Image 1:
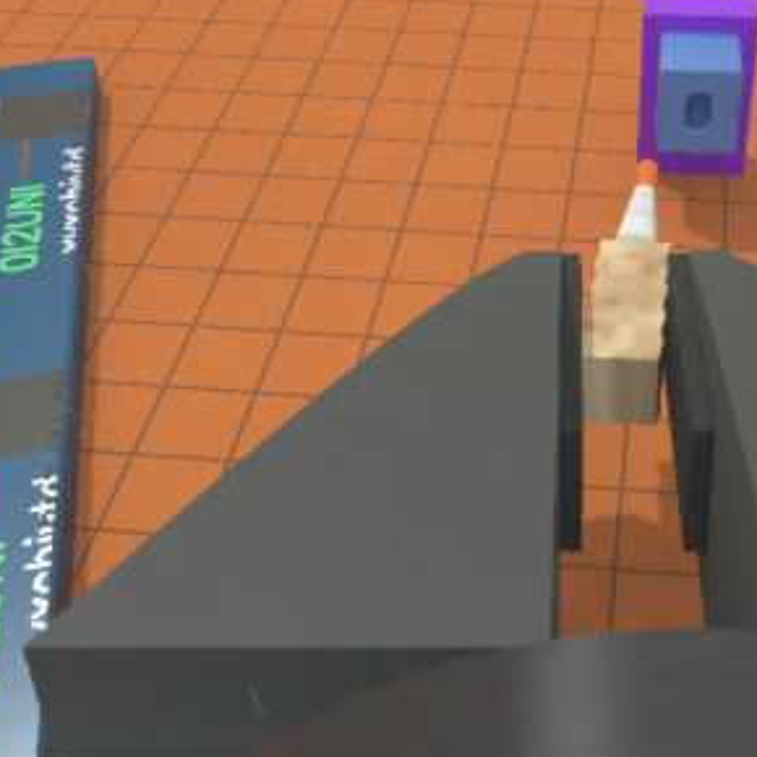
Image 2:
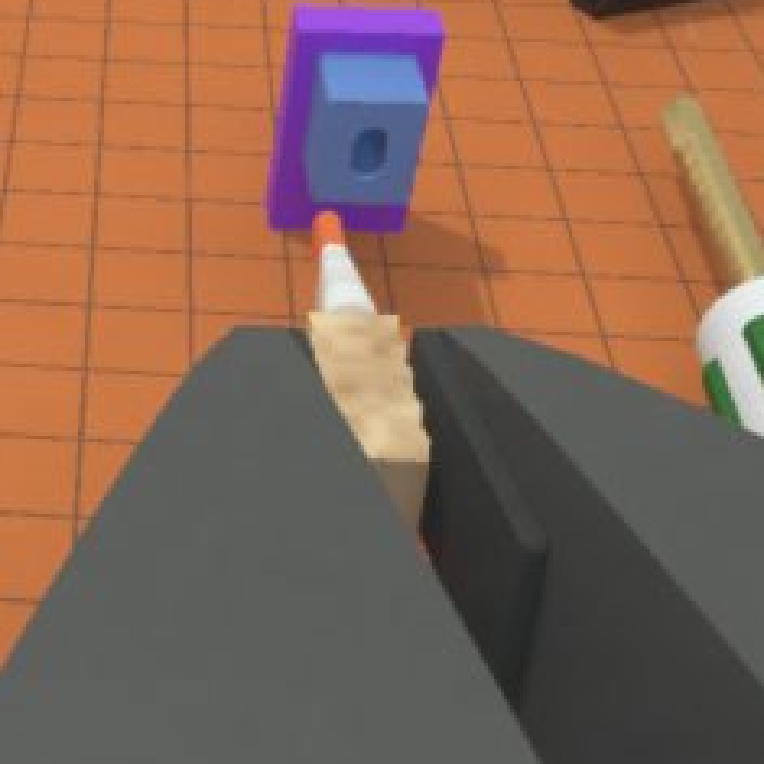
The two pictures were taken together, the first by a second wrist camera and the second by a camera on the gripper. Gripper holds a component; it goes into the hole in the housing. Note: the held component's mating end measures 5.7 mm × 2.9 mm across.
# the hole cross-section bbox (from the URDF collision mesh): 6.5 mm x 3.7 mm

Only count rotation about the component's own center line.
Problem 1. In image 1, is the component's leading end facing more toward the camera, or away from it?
away
